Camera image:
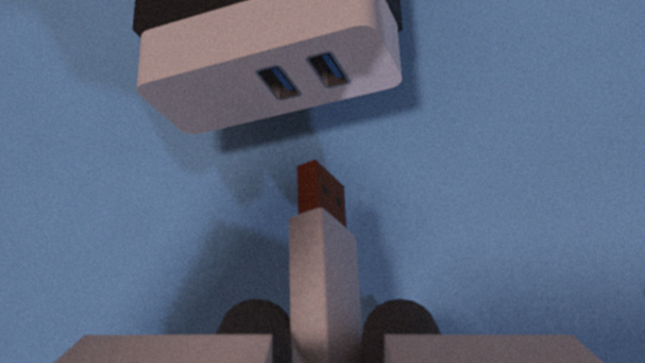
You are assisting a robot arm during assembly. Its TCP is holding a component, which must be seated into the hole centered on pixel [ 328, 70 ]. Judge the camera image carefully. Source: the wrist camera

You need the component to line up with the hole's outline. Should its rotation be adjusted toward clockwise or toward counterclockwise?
It should be adjusted toward clockwise.
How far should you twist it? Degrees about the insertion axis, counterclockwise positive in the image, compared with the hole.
-8
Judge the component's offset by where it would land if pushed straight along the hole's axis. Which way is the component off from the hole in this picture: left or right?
left
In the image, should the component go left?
No
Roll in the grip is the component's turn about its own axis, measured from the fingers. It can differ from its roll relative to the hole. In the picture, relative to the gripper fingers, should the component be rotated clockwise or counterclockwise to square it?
It should be rotated clockwise.
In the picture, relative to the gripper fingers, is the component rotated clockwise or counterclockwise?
It's rotated counterclockwise.
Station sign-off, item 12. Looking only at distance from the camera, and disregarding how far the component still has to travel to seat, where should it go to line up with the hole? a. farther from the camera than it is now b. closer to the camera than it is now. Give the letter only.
a
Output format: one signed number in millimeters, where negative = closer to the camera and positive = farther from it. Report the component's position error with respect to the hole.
-6.2
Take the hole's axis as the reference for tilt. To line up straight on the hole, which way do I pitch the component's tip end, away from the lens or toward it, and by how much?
Toward the lens, 7°
